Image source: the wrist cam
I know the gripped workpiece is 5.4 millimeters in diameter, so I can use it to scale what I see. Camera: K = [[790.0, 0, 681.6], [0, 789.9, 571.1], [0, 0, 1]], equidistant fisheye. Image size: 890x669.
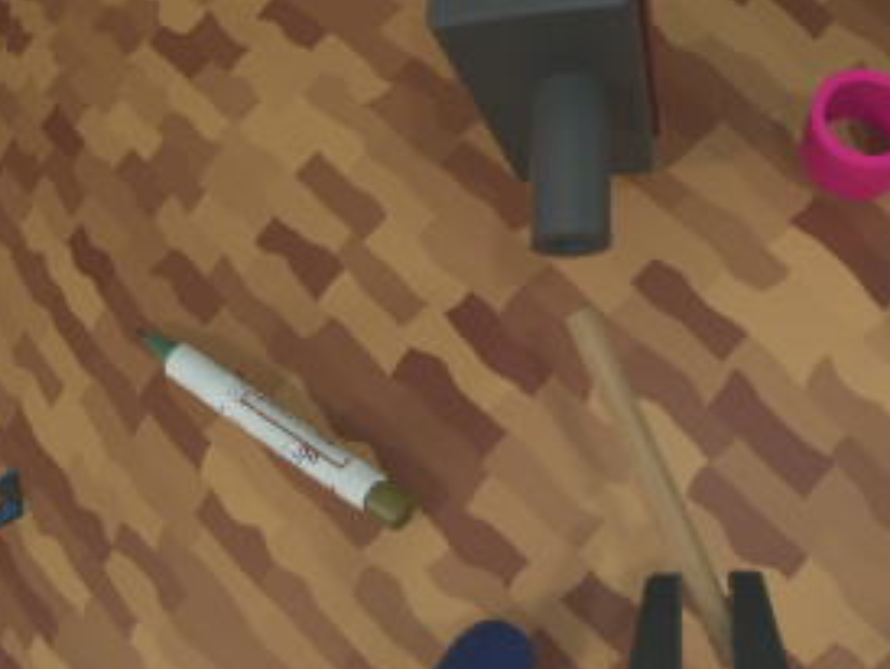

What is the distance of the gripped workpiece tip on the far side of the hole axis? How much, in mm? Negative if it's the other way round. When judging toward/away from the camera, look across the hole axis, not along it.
0.2
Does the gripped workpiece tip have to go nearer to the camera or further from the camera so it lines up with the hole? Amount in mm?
0.2 mm nearer
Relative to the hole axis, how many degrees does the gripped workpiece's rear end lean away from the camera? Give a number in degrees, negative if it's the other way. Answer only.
-3.9
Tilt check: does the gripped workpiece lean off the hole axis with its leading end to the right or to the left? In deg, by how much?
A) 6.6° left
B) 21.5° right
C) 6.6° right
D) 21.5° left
D
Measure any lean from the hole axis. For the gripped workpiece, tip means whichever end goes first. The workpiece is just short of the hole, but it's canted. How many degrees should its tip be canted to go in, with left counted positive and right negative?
-21.5°
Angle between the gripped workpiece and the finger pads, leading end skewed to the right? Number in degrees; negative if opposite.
-21.8
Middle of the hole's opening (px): (571, 245)
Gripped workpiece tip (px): (579, 313)
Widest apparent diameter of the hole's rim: 44 px
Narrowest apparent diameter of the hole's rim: 14 px
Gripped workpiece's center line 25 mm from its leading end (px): (640, 448)
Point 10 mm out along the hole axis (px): (572, 301)
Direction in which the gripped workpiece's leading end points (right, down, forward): [-0.41, -0.91, -0.06]
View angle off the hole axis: 71.0°
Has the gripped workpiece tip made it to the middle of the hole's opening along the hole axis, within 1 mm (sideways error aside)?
No
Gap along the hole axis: 12.2 mm
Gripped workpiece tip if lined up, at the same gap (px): (572, 313)
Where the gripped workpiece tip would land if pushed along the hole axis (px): (578, 245)
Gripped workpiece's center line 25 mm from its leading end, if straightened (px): (584, 462)
